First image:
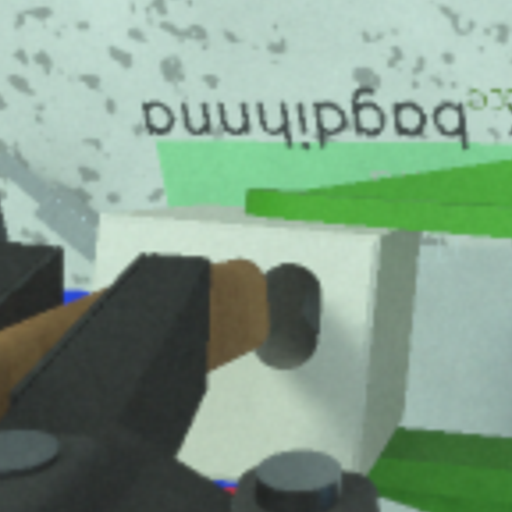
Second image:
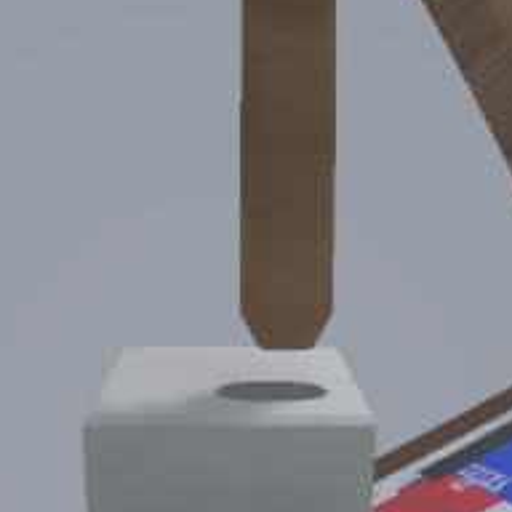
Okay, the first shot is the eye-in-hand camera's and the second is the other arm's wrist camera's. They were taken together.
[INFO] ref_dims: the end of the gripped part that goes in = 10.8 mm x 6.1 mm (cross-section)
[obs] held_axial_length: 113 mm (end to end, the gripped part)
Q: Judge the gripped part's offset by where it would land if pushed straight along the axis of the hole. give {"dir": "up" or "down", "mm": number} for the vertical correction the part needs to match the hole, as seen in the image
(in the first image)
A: {"dir": "down", "mm": 2.1}
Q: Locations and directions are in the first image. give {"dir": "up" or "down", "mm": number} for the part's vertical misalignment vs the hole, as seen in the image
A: {"dir": "up", "mm": 2.1}
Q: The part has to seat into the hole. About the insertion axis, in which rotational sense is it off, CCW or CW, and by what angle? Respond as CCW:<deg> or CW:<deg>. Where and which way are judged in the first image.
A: CCW:10
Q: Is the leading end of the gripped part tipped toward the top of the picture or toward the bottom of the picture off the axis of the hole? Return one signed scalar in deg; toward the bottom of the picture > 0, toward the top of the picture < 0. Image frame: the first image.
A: 0
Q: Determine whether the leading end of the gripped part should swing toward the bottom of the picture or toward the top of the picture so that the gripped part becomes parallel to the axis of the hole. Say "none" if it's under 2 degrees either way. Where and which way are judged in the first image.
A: none
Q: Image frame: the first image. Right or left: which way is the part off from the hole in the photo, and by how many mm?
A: Left, 3.5 mm
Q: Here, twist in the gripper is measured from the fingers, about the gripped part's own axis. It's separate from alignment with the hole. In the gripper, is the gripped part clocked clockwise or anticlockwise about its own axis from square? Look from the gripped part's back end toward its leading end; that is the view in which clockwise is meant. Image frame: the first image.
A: Anticlockwise
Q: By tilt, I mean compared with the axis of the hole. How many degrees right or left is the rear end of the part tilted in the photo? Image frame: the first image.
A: 2° left.
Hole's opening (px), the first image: [286, 316]
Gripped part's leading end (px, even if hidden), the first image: [249, 302]
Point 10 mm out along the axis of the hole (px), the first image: [269, 325]
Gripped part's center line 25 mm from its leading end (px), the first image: [185, 325]
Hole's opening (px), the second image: [271, 390]
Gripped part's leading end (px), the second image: [285, 347]
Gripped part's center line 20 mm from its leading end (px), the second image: [288, 173]
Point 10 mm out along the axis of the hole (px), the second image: [272, 303]
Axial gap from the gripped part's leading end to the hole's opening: 4.2 mm
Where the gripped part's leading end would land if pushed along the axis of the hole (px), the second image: [285, 382]
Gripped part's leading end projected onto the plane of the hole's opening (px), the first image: [257, 299]
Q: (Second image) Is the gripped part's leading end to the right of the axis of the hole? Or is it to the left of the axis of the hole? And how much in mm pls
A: Right, 1.6 mm
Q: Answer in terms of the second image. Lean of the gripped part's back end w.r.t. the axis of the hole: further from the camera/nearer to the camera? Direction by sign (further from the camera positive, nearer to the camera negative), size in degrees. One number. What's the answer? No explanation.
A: 2
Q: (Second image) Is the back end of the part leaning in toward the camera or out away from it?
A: away
